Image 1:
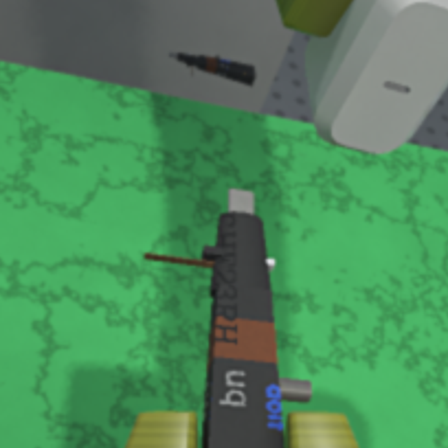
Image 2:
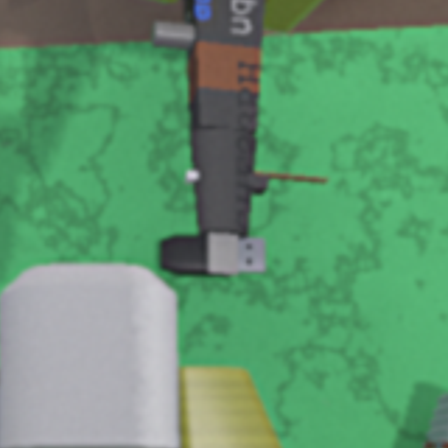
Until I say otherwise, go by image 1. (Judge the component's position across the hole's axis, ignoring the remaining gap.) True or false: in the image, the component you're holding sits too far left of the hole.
True
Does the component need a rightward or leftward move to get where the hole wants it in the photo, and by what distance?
Rightward, 23.5 mm
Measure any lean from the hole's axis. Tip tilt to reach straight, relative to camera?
2° away from the camera.
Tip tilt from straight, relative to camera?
2° toward the camera.
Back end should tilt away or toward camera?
toward
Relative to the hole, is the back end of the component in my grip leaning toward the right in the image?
No
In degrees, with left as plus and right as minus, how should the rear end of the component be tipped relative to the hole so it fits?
-4°
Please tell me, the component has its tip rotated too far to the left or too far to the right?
Too far to the right.
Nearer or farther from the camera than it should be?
farther
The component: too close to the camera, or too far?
Too far
